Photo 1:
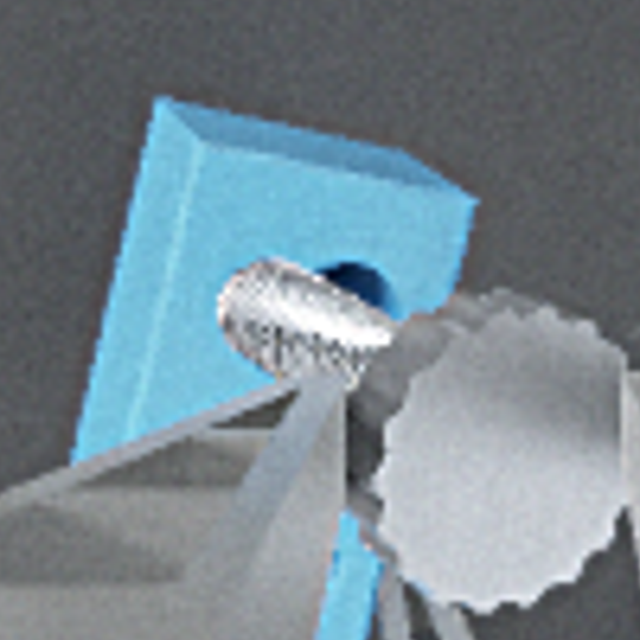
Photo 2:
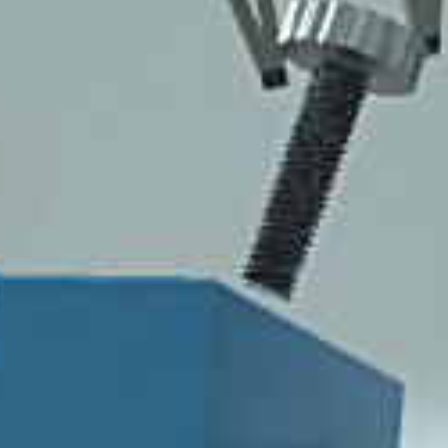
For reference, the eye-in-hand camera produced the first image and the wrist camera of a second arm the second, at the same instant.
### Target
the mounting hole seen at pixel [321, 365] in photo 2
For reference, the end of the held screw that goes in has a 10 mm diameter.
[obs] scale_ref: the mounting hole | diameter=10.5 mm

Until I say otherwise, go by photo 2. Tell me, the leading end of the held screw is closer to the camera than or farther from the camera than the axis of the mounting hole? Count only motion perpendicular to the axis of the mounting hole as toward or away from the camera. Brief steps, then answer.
Photo 2: leading end at [264, 292], mounting hole at [321, 365]
Photo 1: leading end at [264, 307], mounting hole at [350, 315]
Let g be the gap along the axis, d the offset away from photo 2's camera, and s the offset to the right in photo 2
s ≈ -10.1 mm
In photo 2 it looks 11.1 mm out along the axis: 0.99 g - 0.12 d = 11.1
In photo 1 it looks -5.9 mm out along the axis: 0.3 g - 0.77 d + 0.56 s = -5.9
Solving: g = 11.8 mm, d = 4.9 mm
=> farther

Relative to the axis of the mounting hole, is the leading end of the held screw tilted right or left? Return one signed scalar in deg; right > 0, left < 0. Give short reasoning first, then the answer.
Leading end at [264, 292]
30 mm back along its center line: [326, 120]
If it were straight, that would be at [280, 115]
The difference has a component of 46.0 px right
At about 6.09 px/mm, that's 46.0 / 6.09 = 7.6 mm
Its rear end leans asin(7.6 / 30) = 15° that way, so its leading end points left
=> -15

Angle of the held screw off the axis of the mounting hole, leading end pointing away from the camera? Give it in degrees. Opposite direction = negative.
5

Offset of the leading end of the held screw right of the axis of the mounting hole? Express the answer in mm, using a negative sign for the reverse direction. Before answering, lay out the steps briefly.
Leading end at [264, 292], mounting hole at [321, 365]
Gap along the axis ≈ 11.7 mm
Pushed straight in, it lands at [257, 363]
Its miss has a component of 63.7 px left
Scale that way ≈ 6.3 px/mm
Offset = 63.7 / 6.3 = 10.1 mm
=> -10.1

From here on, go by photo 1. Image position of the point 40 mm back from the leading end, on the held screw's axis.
[477, 438]

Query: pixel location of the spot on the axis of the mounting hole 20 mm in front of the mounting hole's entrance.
[394, 363]

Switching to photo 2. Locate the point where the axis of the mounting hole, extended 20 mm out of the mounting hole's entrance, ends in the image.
[332, 241]

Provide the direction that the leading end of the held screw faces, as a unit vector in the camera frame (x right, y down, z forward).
[-0.34, 0.94, -0.02]

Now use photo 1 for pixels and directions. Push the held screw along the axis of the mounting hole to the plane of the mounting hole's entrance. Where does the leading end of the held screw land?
[244, 281]

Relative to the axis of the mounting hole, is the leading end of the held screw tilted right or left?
left

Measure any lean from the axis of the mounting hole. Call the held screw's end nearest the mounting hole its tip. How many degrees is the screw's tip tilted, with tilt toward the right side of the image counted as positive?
-15°

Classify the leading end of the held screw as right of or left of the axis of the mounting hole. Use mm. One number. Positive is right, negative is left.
-10.5
